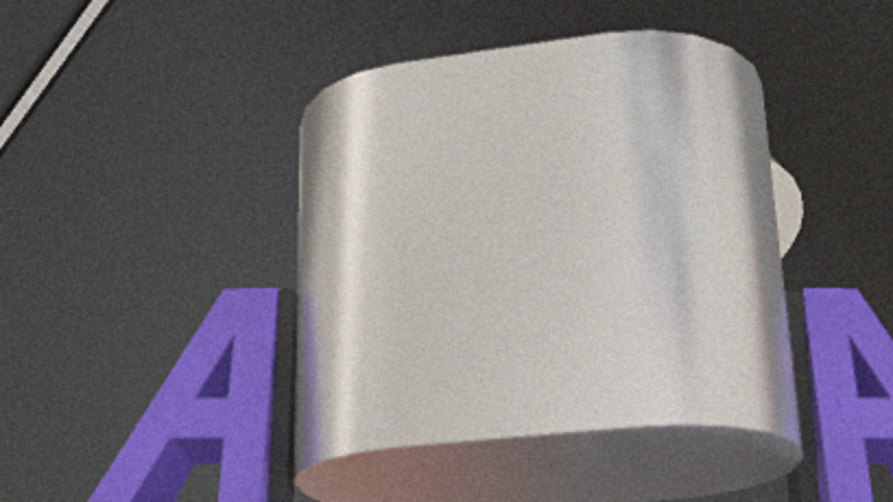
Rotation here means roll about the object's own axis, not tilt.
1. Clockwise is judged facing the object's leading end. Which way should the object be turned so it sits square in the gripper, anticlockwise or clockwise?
anticlockwise

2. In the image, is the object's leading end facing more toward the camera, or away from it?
away

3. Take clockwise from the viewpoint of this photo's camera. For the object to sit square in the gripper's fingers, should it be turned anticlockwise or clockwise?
clockwise

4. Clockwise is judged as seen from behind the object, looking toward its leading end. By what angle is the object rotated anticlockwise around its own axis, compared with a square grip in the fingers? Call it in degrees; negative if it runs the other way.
13

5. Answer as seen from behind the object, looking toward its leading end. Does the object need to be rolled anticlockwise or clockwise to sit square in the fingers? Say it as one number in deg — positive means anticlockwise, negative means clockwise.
-13
